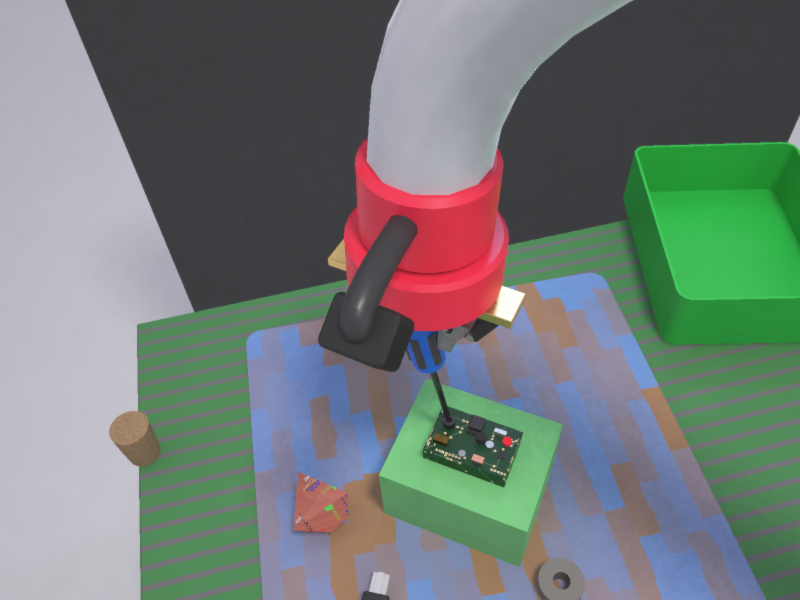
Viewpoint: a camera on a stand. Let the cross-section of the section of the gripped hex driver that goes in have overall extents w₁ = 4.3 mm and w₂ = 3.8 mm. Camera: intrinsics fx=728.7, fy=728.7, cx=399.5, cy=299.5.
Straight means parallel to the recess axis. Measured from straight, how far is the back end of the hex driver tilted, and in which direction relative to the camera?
8°, toward the camera
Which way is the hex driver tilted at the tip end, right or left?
Right
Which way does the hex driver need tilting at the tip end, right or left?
Left
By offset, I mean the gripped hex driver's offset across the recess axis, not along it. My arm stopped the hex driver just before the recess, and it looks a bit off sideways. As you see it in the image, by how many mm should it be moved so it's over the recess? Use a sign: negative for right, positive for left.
-1 mm
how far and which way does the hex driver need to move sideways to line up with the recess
1 mm right
